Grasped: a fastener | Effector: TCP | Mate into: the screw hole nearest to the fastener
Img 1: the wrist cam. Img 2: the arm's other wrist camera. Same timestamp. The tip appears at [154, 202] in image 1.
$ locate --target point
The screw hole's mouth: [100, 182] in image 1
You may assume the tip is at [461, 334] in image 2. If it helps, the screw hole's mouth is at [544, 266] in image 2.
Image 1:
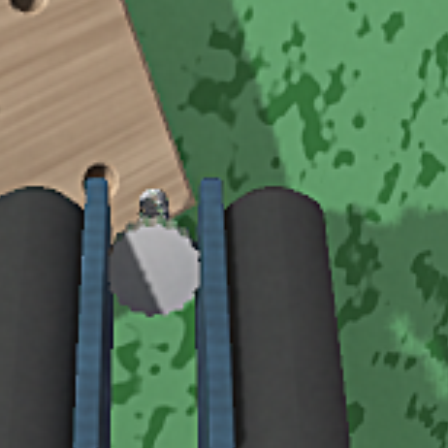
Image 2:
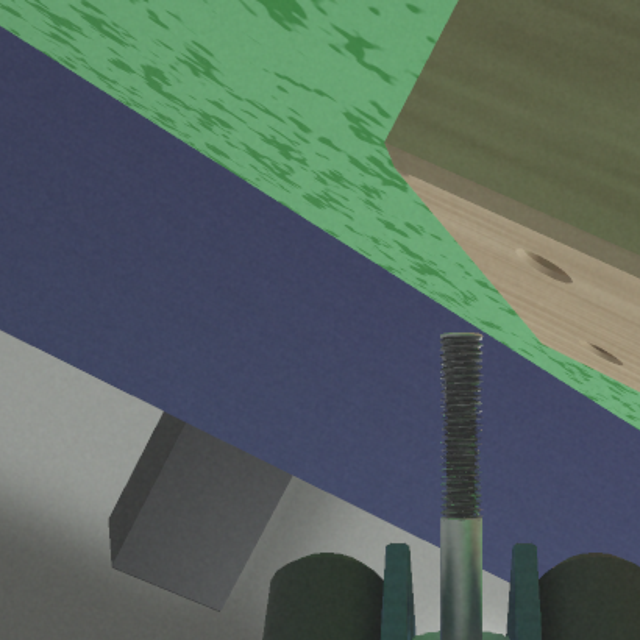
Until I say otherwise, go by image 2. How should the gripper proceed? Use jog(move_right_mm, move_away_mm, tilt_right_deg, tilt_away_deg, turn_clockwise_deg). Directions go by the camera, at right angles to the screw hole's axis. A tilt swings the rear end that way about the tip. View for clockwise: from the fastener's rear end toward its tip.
jog(3.6, 1.4, -29, 1, 0)

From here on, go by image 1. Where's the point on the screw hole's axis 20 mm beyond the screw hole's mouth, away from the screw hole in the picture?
[172, 211]

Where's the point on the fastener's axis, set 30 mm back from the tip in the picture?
[154, 267]

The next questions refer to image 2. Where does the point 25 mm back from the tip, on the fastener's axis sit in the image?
[461, 610]

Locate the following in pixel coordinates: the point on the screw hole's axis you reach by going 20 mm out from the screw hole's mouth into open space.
[437, 461]

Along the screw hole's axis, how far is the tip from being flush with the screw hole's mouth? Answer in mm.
9 mm

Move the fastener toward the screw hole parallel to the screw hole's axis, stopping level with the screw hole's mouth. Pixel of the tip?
[510, 243]

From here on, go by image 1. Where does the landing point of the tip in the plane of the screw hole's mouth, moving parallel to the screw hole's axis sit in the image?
[123, 189]

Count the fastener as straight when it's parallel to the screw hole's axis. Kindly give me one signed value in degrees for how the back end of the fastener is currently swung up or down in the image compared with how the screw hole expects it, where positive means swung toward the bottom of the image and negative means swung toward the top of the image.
+11.6°
